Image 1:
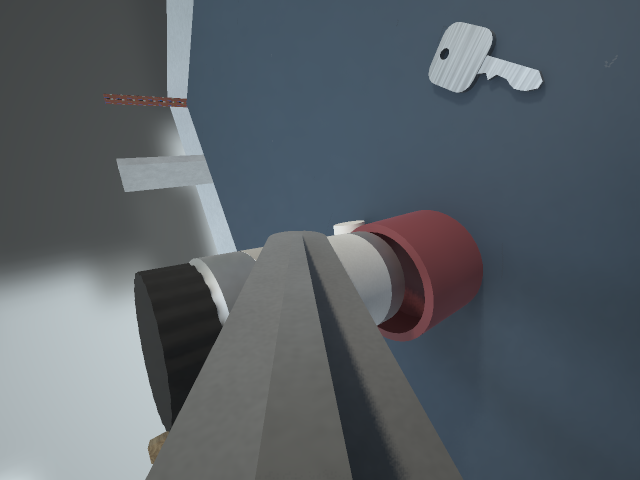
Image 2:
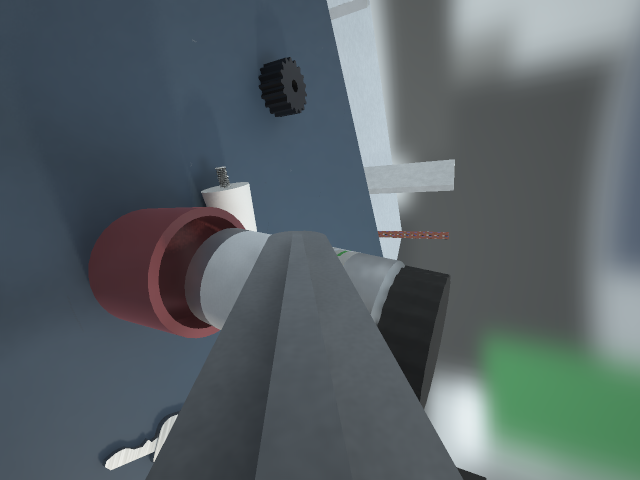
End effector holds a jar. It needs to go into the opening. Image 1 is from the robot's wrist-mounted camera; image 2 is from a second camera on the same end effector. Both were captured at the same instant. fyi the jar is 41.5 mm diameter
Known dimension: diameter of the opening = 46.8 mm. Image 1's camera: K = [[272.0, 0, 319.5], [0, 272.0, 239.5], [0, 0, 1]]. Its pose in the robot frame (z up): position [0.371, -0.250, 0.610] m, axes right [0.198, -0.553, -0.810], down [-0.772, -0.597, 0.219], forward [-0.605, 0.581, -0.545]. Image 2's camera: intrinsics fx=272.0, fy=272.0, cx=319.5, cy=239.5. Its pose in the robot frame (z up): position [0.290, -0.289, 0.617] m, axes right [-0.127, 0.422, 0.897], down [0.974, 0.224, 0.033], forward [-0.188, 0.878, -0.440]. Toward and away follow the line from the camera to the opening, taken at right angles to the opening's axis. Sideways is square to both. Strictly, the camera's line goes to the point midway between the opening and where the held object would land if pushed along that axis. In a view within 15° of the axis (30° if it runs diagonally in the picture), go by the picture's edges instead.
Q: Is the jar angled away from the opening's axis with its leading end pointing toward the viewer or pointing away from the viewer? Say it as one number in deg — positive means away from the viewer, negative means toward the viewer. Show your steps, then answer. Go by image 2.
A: If it were straight, the jar would be seen about 46° from end-on
It's seen about 44° from end-on
Its back end leans 46 - 44 = 2° toward the viewer, so its leading end points away from the viewer
So: 2
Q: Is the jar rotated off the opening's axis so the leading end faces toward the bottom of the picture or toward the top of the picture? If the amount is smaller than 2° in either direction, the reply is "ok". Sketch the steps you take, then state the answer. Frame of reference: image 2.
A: Leading end at (226, 274)
50 mm back along its center line: (325, 307)
If it were straight, that would be at (332, 286)
The difference has a component of 20.9 px toward the bottom of the picture
At about 2.93 px/mm, that's 20.9 / 2.93 = 7.1 mm
Its back end leans asin(7.1 / 50) = 8° that way, so its leading end points toward the top of the picture
So: up
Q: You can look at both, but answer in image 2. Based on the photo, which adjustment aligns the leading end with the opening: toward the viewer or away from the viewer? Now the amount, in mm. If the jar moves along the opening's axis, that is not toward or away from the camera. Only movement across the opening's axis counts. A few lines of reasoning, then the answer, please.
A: Image 2: leading end at (226, 274), opening at (212, 271)
Image 1: leading end at (366, 275), opening at (378, 282)
Let g be the gap along the axis, d the offset away from image 2's camera, and s the offset downward in image 2
s ≈ 0.6 mm
In image 2 it looks 5.9 mm out along the axis: 0.68 g + 0.73 d = 5.9
In image 1 it looks -5.0 mm across the axis (down is positive): -0.87 d - 0.5 s = -5.0
Solving: g = 2.9 mm, d = 5.4 mm
So: toward, 5.4 mm
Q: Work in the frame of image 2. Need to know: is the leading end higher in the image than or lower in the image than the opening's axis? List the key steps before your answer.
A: Leading end at (226, 274), opening at (212, 271)
Gap along the axis ≈ 2.9 mm
Pushed straight in, it lands at (221, 273)
Its miss has a component of 1.5 px toward the bottom of the picture
Scale that way ≈ 2.36 px/mm
Offset = 1.5 / 2.36 = 0.6 mm
So: lower
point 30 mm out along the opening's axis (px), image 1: (325, 306)
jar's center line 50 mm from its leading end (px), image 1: (272, 307)
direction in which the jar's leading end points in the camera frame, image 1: [0.75, -0.13, 0.65]
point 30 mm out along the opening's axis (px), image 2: (270, 277)
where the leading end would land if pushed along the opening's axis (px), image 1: (371, 274)
